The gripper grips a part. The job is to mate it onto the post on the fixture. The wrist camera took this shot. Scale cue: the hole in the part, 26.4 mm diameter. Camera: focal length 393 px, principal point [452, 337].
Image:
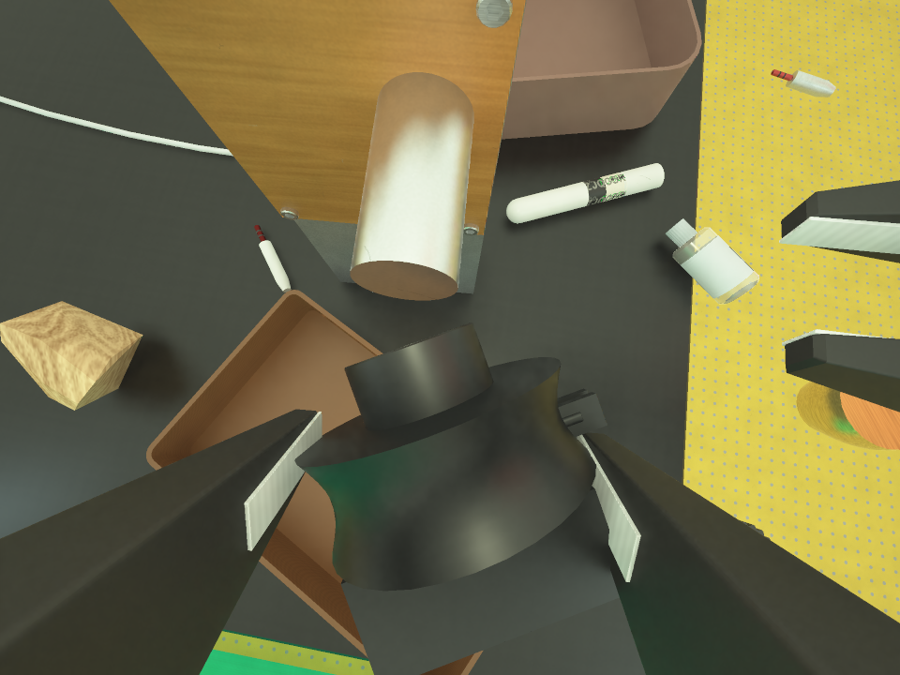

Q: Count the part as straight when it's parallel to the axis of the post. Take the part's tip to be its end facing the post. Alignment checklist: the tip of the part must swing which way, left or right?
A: right

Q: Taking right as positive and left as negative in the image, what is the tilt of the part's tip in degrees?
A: -27°

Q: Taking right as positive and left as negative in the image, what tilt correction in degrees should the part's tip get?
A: 27°

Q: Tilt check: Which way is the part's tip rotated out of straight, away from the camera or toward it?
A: The tip is rotated 11° toward the camera.

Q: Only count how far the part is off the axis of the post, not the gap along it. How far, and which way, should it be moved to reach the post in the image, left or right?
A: 3 mm left

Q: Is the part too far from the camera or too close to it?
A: Too close to the camera, by 1 mm.

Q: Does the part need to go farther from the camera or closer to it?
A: Farther from the camera, by 1 mm.

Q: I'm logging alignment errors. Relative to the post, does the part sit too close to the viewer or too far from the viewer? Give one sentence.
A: It sits too close to the viewer.
